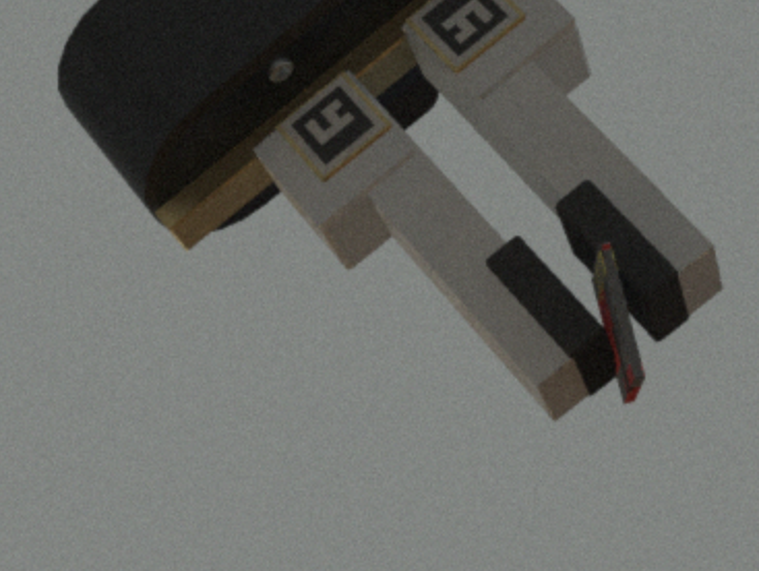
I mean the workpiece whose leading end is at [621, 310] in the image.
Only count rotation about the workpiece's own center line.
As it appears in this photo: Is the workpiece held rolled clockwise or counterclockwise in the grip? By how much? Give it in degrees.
clockwise, 25°

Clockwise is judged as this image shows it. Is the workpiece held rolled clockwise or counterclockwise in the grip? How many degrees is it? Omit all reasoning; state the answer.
clockwise, 25°

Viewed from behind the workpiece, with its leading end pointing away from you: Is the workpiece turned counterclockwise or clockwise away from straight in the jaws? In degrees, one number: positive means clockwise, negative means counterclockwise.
-25
